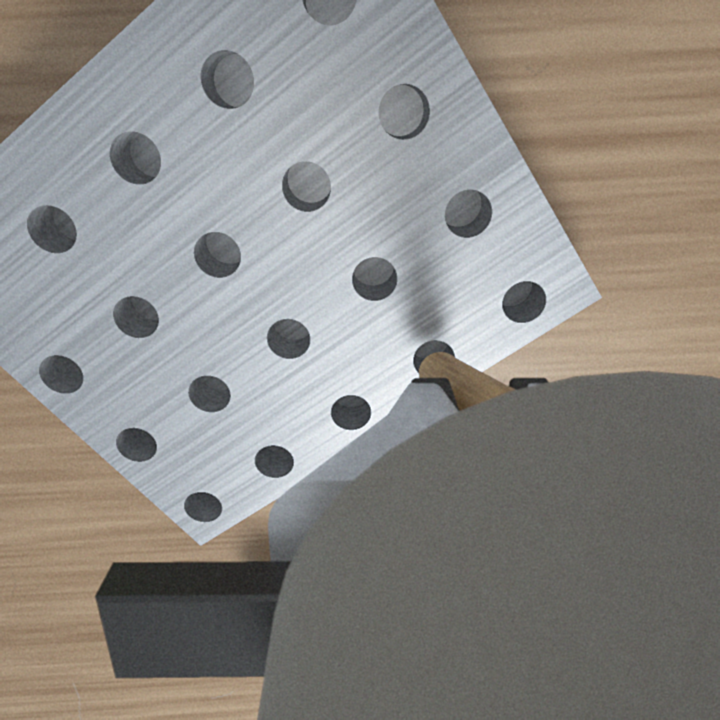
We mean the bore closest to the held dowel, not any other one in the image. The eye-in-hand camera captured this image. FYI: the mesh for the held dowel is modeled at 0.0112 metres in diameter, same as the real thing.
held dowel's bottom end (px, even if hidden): [438, 372]
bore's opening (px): [434, 359]
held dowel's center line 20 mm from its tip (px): [459, 387]
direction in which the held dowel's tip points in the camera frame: [-0.12, -0.15, 0.98]
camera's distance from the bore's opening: 15.8 cm
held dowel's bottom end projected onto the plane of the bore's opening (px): [434, 359]
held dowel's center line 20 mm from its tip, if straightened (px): [450, 411]

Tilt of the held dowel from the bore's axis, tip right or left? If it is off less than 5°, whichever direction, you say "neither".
left

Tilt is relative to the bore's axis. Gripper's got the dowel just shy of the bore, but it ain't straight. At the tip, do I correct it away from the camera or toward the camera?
Toward

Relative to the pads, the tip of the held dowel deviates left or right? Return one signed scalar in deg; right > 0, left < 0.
-6
